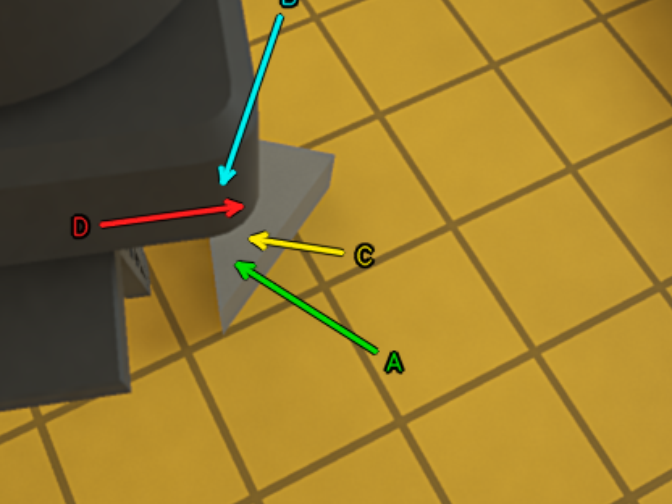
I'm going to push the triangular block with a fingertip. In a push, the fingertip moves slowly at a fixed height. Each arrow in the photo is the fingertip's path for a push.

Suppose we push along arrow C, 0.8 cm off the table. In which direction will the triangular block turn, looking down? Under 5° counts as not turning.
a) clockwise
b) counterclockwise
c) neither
a
